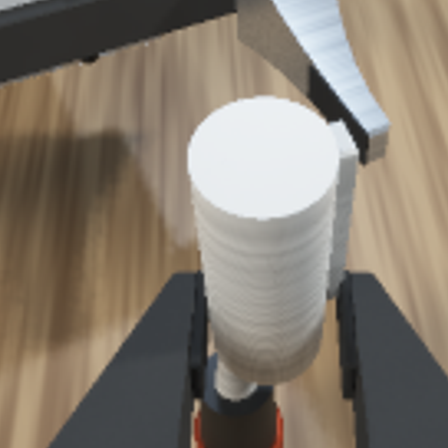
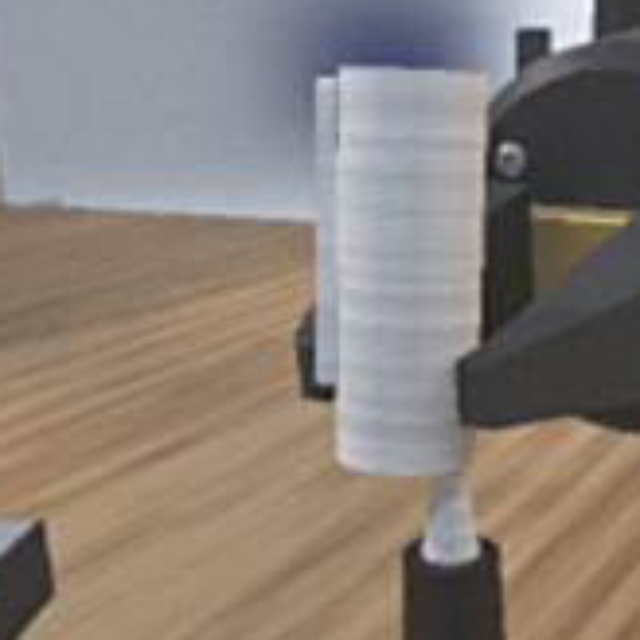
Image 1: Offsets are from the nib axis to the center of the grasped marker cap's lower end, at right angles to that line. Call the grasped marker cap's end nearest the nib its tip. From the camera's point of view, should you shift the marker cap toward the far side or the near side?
The near side
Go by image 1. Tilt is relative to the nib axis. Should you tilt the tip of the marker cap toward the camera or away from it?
toward
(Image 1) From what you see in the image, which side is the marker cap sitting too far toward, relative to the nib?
The right
